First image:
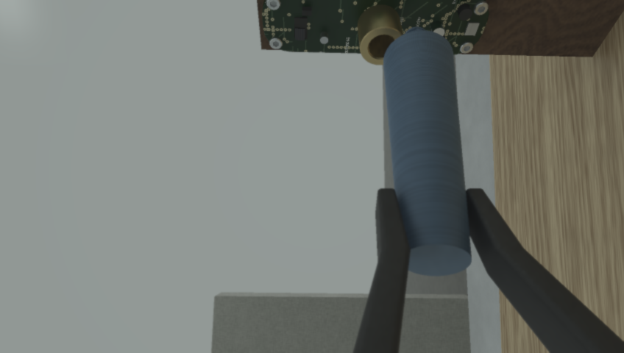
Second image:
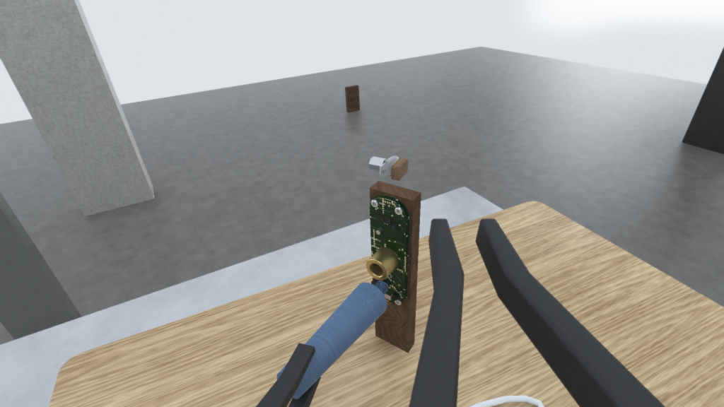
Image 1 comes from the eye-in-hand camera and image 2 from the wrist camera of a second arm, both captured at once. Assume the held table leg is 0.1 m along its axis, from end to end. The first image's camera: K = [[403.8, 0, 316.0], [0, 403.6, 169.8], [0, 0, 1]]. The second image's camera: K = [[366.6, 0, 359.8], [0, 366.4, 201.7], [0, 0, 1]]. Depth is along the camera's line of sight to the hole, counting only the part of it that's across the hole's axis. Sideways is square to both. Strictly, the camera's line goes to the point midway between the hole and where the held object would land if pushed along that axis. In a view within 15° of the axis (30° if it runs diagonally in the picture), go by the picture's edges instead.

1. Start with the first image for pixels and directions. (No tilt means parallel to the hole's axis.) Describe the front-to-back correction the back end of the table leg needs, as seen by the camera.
Leaning away from the camera

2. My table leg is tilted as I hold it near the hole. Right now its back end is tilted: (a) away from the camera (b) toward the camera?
b

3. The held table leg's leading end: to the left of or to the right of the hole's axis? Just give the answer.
right

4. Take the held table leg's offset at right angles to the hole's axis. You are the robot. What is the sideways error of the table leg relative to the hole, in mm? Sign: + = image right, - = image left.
+13.8 mm

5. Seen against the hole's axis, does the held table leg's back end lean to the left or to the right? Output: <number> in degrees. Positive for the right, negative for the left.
-5.3

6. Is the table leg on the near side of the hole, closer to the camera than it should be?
Yes

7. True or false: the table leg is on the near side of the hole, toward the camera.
True
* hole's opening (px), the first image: (382, 47)
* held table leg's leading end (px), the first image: (415, 37)
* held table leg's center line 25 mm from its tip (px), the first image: (419, 75)
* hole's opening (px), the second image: (376, 270)
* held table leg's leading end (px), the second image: (382, 286)
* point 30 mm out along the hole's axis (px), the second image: (352, 296)
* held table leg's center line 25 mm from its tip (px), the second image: (364, 305)
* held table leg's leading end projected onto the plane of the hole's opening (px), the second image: (383, 285)
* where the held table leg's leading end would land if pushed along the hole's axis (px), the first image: (415, 36)

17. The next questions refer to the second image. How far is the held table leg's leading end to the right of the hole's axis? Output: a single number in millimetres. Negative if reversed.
11.1
